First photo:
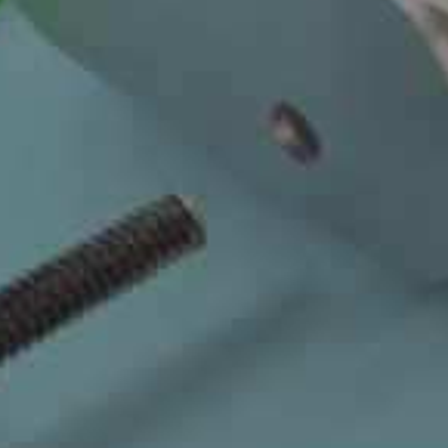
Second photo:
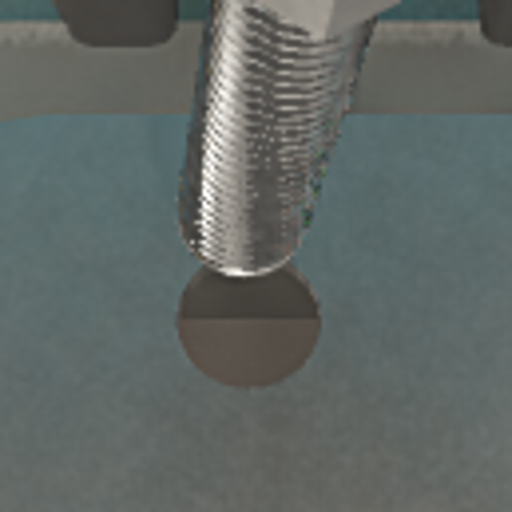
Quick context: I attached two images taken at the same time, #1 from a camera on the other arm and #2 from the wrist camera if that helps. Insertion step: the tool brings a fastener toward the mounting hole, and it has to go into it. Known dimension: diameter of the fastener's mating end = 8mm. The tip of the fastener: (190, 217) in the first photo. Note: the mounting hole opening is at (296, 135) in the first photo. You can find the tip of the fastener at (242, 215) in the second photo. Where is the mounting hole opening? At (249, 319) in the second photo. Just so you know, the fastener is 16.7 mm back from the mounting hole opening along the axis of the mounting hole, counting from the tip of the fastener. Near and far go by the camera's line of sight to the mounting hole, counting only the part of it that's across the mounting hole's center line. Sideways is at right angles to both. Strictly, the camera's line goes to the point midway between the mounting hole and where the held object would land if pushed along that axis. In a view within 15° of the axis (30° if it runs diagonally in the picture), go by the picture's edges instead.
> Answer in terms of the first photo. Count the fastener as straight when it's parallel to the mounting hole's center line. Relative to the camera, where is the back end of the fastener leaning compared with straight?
Away from the camera
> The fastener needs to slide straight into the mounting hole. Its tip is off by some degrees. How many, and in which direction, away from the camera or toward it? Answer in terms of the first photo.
4 degrees, toward the camera.
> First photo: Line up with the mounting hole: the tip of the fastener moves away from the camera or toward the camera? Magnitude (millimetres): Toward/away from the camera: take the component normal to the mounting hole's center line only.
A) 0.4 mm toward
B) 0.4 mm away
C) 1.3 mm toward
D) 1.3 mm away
C
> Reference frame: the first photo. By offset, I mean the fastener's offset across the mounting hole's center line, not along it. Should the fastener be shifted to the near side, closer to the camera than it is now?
Yes
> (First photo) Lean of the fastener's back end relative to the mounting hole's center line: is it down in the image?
No
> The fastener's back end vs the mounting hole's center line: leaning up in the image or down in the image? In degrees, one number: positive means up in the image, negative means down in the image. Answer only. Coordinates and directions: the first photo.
4
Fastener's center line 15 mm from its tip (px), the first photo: (73, 283)
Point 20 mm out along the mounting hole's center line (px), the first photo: (165, 221)
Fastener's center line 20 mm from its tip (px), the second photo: (271, 96)
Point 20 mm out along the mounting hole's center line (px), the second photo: (239, 227)
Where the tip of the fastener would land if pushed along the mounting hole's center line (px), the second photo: (250, 292)
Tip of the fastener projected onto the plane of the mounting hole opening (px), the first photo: (297, 145)
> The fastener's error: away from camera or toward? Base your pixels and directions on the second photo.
Away from the camera.
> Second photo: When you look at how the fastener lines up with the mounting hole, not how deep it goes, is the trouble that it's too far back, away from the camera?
Yes
